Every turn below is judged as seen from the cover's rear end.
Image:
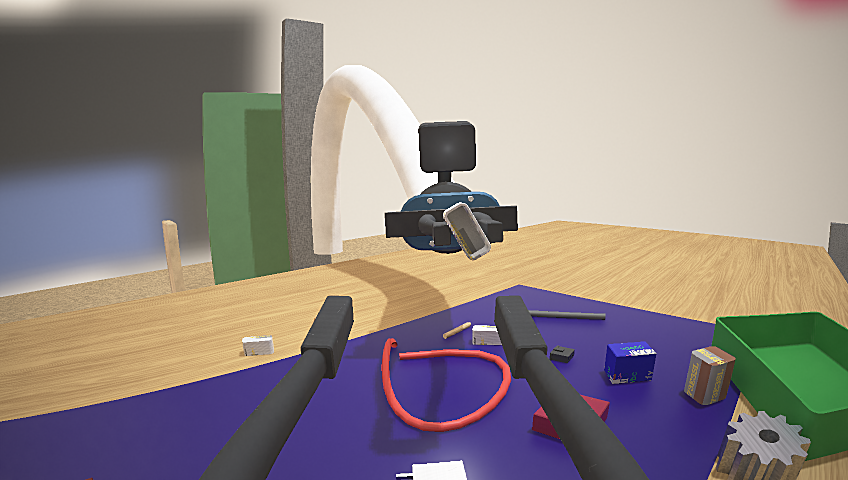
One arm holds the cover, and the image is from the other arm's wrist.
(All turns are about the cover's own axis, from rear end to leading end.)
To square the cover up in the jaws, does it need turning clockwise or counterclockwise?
counterclockwise
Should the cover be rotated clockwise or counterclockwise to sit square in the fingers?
counterclockwise
